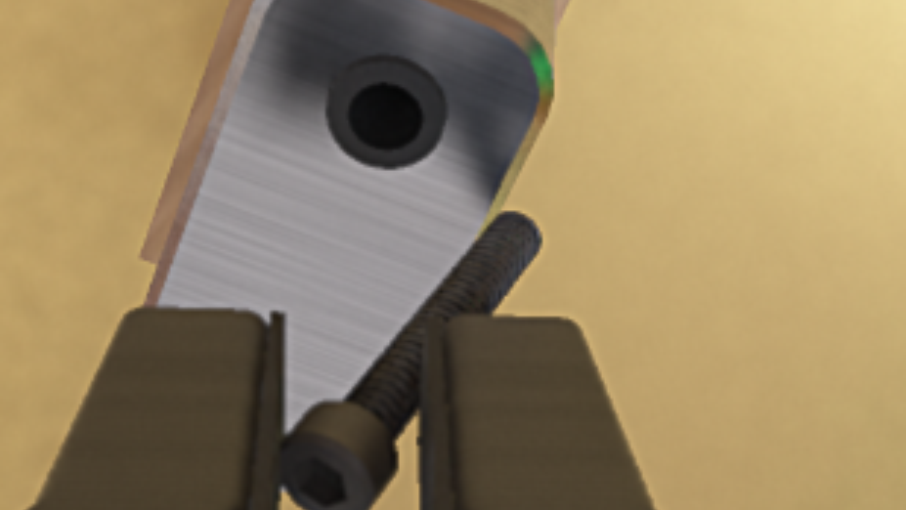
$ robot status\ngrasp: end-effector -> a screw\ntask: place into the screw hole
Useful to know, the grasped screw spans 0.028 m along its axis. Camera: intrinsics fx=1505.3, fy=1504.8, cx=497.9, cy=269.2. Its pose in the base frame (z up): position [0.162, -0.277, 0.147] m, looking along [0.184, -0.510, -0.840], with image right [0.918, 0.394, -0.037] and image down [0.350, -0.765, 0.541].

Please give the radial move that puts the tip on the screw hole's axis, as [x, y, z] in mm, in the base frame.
[-11.5, 4.3, 0.0]
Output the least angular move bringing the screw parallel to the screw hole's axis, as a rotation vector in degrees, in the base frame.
[-8, 19, 0]
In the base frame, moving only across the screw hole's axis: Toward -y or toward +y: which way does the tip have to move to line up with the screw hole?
+y
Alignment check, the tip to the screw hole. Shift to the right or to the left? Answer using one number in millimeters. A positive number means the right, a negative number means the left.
-9.9
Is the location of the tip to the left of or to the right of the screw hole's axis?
Right
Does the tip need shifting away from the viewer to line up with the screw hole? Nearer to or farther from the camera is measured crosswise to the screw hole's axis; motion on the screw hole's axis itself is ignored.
No
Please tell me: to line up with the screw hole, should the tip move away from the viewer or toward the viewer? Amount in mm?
Toward, 7.3 mm
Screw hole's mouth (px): [385, 117]
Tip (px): [517, 234]
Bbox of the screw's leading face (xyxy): [491, 209, 543, 258]
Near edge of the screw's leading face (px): [520, 211]
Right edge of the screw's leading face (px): [542, 243]
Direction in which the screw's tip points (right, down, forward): [0.39, -0.49, 0.78]
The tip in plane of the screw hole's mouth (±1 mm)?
Yes
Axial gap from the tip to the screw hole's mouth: 0.8 mm
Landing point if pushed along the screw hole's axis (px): [517, 228]
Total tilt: 21°
